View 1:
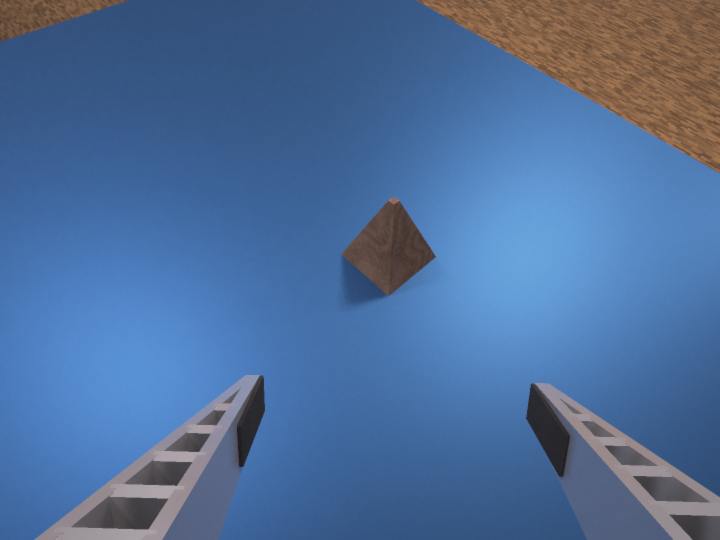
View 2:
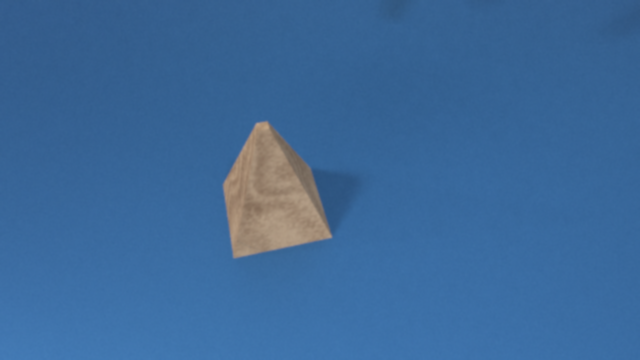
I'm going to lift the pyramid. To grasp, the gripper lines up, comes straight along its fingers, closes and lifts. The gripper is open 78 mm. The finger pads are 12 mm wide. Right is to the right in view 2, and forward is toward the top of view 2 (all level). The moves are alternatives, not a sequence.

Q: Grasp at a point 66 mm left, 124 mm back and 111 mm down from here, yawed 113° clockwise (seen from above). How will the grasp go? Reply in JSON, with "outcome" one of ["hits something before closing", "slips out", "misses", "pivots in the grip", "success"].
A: {"outcome": "slips out"}

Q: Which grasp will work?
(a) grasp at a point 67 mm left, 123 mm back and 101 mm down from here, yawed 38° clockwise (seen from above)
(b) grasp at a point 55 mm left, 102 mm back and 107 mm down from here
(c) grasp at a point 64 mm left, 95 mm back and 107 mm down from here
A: (a)

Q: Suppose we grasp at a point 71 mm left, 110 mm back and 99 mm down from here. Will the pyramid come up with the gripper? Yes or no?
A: No

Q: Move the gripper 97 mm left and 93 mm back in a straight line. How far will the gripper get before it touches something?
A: All the way

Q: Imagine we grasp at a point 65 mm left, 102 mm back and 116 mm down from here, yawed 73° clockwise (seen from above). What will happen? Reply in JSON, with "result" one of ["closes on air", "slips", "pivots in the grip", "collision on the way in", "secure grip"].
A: {"result": "collision on the way in"}

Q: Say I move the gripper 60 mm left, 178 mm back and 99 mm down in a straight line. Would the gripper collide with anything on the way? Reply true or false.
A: true

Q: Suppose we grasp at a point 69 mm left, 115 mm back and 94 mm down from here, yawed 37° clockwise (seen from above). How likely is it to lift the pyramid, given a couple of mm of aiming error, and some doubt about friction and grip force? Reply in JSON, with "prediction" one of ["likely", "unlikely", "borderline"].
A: {"prediction": "borderline"}
